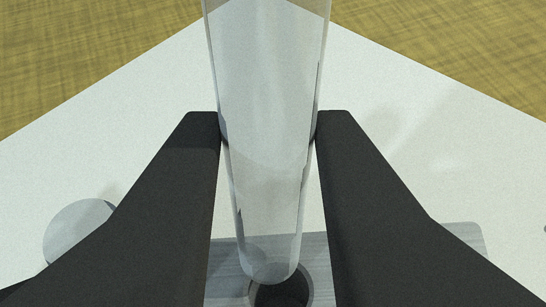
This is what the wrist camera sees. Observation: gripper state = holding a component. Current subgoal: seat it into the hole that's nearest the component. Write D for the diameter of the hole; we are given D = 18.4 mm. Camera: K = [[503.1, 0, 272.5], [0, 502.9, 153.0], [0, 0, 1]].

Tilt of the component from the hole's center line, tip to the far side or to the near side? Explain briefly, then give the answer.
Tip at [269, 256]
50 mm back along its center line: [268, 167]
If it were straight, that would be at [255, 180]
The difference has a component of 11.4 px to the far side
At about 4.44 px/mm, that's 11.4 / 4.44 = 2.6 mm
Its tail end leans asin(2.6 / 50) = 3° that way, so its tip points to the near side
Answer: near side
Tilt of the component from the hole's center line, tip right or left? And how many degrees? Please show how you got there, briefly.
Tip at [269, 256]
50 mm back along its center line: [268, 167]
If it were straight, that would be at [255, 180]
The difference has a component of 15.5 px right
At about 4.98 px/mm, that's 15.5 / 4.98 = 3.1 mm
Its tail end leans asin(3.1 / 50) = 4° that way, so its tip points left
Answer: 4° left
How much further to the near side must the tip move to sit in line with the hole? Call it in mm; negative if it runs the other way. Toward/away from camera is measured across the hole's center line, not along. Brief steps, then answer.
Tip at [269, 256], hole at [278, 290]
Gap along the axis ≈ 10.1 mm
Pushed straight in, it lands at [271, 266]
Its miss has a component of 25.0 px to the far side
Scale that way ≈ 3.31 px/mm
Offset = 25.0 / 3.31 = 7.6 mm
Answer: 7.6
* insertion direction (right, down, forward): [0.05, 0.48, 0.87]
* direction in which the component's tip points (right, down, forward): [0.00, 0.54, 0.84]
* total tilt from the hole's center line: 5°
